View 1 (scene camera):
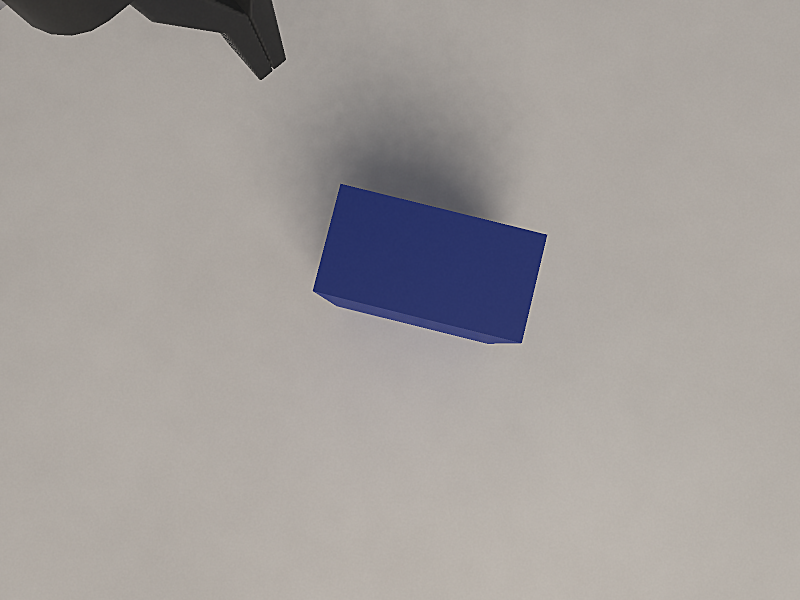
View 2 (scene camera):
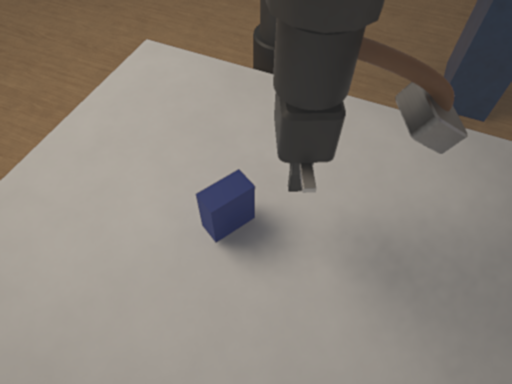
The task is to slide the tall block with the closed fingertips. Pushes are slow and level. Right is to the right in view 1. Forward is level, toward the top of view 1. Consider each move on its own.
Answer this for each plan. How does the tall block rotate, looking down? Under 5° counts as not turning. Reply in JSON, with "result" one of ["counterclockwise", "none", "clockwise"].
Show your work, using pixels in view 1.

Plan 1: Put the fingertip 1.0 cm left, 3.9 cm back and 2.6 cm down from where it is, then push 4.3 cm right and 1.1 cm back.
Center of mass: (425, 276)
Path: (237, 226) to (387, 263)
The line of the push goes through the center of mass.
That leaves almost no lever to turn it.
Answer: {"result": "none"}

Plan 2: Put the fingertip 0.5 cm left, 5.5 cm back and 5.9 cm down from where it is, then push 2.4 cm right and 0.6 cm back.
Center of mass: (425, 276)
Path: (278, 290) to (350, 308)
Looking along the push, its line passes 1.4 cm right of the center of mass.
Pushing on the right turns it counterclockwise.
Answer: {"result": "counterclockwise"}

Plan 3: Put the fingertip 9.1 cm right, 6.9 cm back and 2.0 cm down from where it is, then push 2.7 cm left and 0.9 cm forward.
Center of mass: (425, 276)
Path: (602, 331) to (503, 297)
The line of the push goes through the center of mass.
That leaves almost no lever to turn it.
Answer: {"result": "none"}

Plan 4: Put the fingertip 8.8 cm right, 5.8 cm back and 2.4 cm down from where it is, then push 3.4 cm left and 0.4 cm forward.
Center of mass: (425, 276)
Path: (586, 291) to (463, 276)
The line of the push goes through the center of mass.
That leaves almost no lever to turn it.
Answer: {"result": "none"}

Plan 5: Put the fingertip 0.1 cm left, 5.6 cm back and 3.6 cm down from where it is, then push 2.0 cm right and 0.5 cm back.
Center of mass: (425, 276)
Path: (275, 286) to (343, 303)
Looking along the push, its line passes 1.4 cm right of the center of mass.
Pushing on the right turns it counterclockwise.
Answer: {"result": "counterclockwise"}
